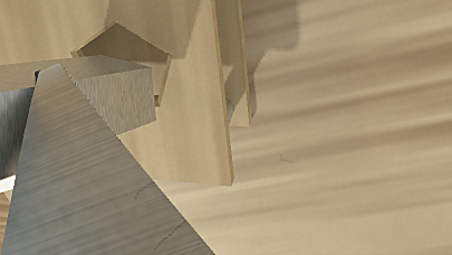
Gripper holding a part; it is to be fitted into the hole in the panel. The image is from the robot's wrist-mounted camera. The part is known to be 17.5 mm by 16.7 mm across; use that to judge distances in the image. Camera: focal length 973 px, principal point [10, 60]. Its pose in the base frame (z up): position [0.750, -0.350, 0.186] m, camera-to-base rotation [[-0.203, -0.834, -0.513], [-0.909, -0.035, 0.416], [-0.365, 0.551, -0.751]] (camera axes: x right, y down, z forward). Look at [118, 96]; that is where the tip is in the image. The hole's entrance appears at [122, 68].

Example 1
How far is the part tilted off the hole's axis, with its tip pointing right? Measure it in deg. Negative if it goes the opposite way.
13
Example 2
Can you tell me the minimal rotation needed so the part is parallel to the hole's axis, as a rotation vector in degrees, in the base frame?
[-2, -32, 0]
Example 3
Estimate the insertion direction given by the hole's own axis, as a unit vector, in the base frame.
[0.00, 0.00, -1.00]
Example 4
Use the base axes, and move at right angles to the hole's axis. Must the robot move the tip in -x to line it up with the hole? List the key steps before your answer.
Move right ≈ -1.8 mm, along [-0.49, -0.87, 0.00]
Move away from the camera ≈ -1.1 mm, along [-0.87, 0.49, 0.00]
x: -1.8 × -0.49 + -1.1 × -0.87 = 1.8 mm
So: No
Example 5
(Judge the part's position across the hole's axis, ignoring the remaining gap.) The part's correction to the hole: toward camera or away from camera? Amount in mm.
Toward camera, 1.1 mm.
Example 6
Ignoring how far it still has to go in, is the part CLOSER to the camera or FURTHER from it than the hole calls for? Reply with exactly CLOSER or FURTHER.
FURTHER
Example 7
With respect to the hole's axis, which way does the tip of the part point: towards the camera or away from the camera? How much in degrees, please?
Away, 29°
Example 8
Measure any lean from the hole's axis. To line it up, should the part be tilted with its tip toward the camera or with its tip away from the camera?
Tilt it 29° with its tip toward the camera.
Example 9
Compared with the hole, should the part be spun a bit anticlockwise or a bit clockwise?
clockwise
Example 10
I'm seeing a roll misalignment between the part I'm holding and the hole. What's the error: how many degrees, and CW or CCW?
24° CCW
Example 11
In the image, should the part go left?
Yes
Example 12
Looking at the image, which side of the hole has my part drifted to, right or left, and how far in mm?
Right, 1.8 mm
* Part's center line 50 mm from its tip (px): [30, 118]
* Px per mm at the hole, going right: 4.8
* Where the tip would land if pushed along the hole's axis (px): [128, 75]
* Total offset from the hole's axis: 2.1 mm
